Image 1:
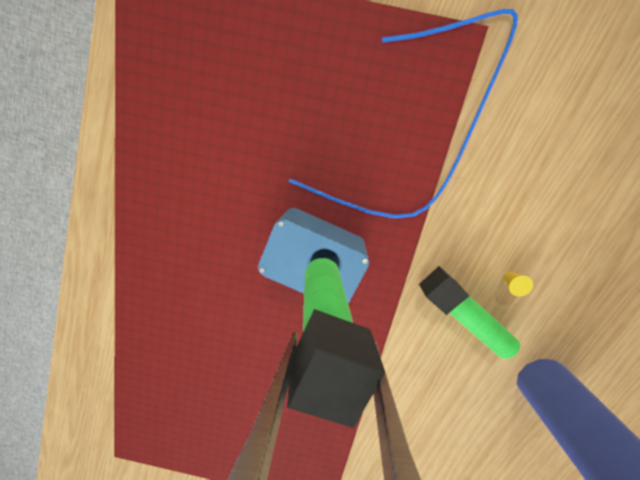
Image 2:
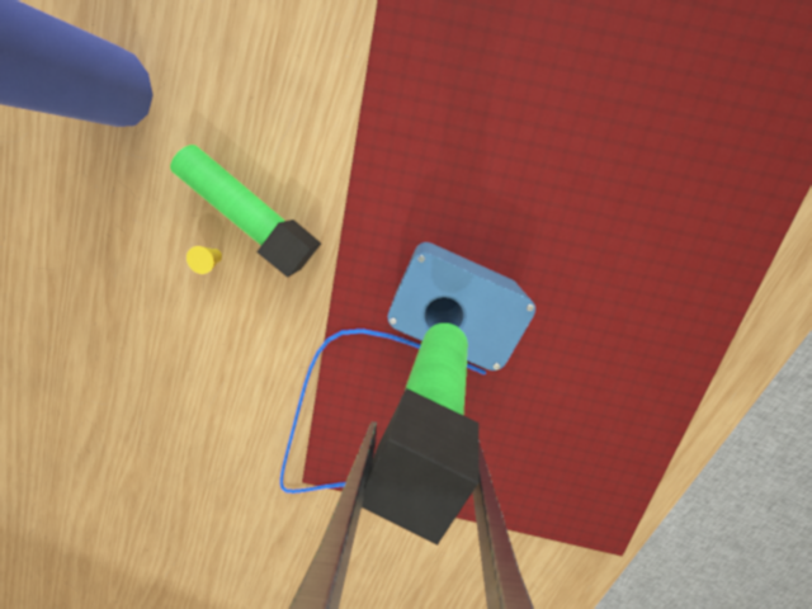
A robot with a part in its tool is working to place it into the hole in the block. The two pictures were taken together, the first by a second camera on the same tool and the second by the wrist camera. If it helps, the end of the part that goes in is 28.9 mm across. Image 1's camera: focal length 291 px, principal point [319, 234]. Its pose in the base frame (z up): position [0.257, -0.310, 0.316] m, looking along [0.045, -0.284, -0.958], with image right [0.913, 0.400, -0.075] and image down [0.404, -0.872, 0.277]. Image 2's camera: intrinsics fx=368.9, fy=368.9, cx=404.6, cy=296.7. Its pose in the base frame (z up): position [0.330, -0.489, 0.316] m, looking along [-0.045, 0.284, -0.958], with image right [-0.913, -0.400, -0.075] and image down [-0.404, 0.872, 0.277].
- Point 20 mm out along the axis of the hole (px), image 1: [323, 272]
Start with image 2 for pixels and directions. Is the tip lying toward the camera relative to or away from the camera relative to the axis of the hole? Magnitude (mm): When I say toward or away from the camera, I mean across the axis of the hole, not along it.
Away, 5.5 mm
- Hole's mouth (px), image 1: [324, 263]
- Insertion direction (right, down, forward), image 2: [0.08, -0.28, 0.96]
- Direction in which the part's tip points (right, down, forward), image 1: [-0.04, -0.26, 0.96]
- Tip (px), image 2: [445, 344]
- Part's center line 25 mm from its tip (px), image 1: [323, 288]
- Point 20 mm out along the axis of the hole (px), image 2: [444, 326]
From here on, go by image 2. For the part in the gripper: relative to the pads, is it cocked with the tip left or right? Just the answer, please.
Right
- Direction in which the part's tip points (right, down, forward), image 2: [0.19, -0.29, 0.94]
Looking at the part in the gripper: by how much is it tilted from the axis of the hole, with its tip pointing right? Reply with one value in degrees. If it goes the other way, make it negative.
6
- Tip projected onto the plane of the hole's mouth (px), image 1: [324, 258]
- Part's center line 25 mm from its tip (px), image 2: [441, 361]
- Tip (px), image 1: [322, 274]
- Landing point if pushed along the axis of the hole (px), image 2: [443, 323]
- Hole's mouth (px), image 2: [443, 316]
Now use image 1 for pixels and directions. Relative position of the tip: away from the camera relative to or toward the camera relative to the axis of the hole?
Toward
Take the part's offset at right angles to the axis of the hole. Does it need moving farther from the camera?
Yes.
